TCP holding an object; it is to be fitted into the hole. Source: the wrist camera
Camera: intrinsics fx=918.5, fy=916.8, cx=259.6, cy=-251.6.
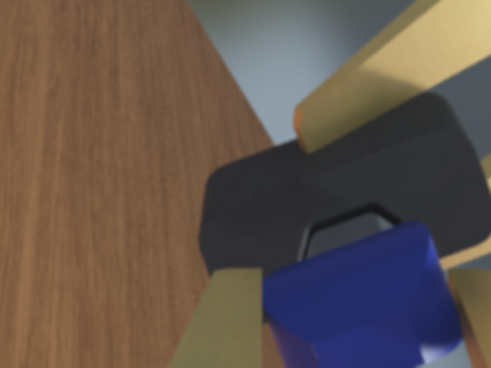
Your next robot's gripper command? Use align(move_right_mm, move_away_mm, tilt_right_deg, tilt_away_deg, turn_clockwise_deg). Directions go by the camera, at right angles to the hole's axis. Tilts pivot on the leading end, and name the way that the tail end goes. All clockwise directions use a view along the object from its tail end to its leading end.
align(0.0, 0.0, 0, 0, 0)
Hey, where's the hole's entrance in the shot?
[347, 230]
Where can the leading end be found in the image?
[348, 236]
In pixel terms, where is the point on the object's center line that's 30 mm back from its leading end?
[365, 338]
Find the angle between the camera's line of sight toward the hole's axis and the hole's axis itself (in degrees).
28 degrees
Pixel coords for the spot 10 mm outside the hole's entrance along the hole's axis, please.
[352, 260]
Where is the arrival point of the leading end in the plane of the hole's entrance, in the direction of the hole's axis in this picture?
[347, 231]
